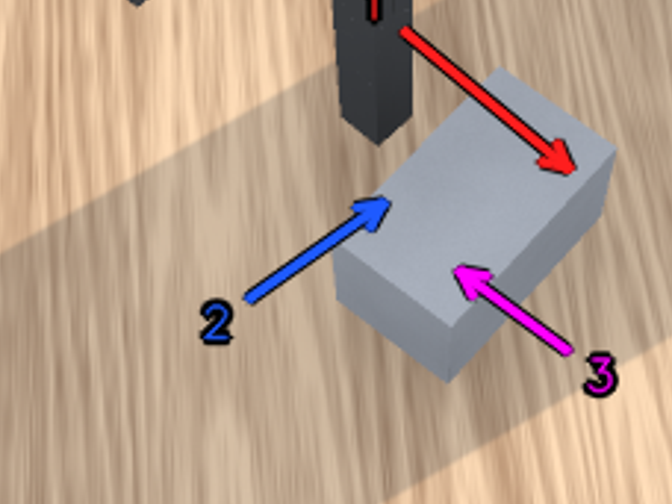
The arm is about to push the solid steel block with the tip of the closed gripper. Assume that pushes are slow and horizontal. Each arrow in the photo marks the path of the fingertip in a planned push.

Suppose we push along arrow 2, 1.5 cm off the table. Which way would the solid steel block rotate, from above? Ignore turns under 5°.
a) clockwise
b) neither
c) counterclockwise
b
